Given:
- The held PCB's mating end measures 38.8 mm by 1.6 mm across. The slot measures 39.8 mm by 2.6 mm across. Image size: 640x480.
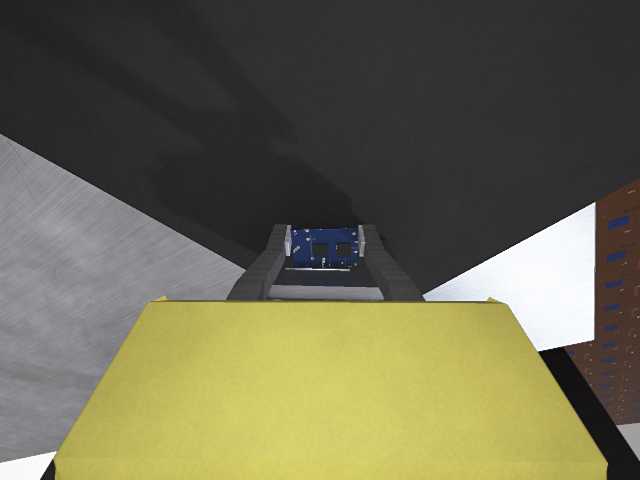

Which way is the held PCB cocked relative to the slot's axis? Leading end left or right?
Right
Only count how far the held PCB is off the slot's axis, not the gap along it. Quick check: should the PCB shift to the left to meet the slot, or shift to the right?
It should shift to the left.
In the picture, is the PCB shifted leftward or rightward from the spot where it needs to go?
It's shifted rightward.
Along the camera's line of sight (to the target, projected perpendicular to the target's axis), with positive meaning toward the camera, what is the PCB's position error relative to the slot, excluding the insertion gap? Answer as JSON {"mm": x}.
{"mm": 4}
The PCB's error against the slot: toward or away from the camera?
Toward
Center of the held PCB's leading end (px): (325, 266)
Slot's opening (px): (317, 266)
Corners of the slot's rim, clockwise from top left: (287, 264), (348, 265), (348, 268), (287, 267)
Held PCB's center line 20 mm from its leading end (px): (324, 243)
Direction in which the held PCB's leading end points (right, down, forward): [0.04, 0.76, 0.65]
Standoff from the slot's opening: 4 mm
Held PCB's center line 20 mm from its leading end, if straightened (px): (326, 243)
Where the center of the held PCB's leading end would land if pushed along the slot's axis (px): (325, 270)
